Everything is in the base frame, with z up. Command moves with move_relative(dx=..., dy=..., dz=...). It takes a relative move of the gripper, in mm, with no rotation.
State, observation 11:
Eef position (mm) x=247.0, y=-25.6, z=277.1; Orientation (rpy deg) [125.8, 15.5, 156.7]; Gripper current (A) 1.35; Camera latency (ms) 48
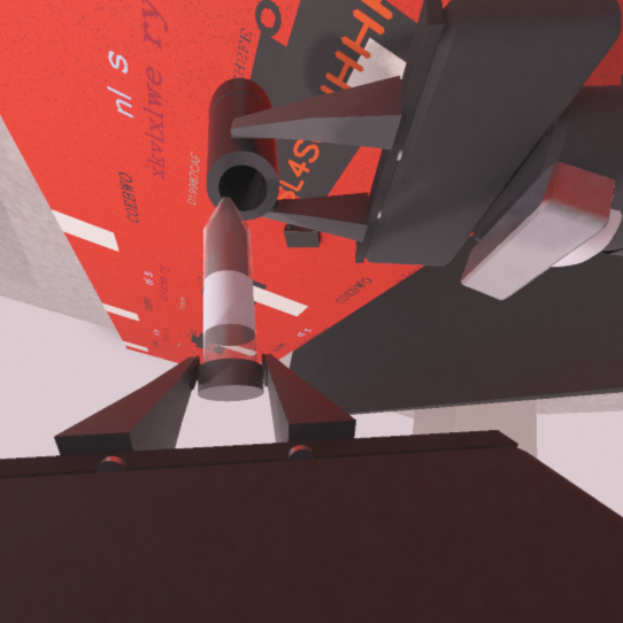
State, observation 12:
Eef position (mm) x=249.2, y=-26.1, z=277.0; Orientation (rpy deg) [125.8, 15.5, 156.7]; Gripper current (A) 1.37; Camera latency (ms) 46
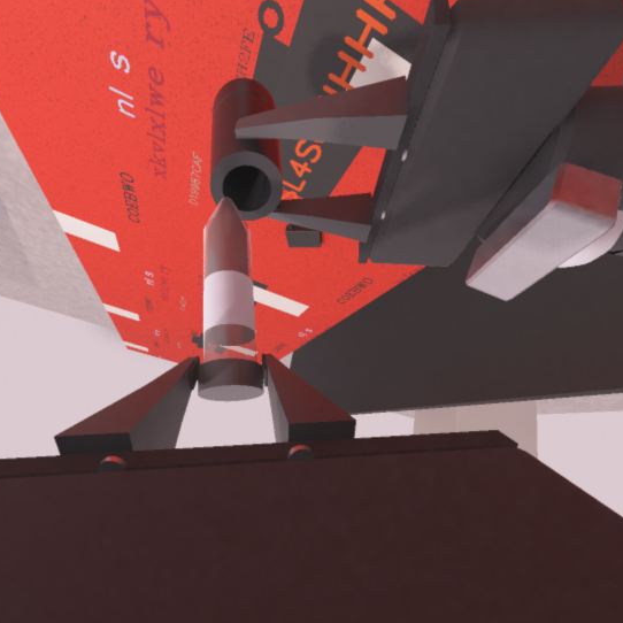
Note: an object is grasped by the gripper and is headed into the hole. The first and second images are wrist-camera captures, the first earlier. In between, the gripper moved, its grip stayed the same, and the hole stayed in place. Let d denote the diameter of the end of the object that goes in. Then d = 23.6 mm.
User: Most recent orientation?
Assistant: [125.8, 15.5, 156.7]

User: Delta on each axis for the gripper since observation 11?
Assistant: x=2.2, y=-0.5, z=-0.1

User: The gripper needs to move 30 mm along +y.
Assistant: move_relative(dx=0.0, dy=30.0, dz=0.0)
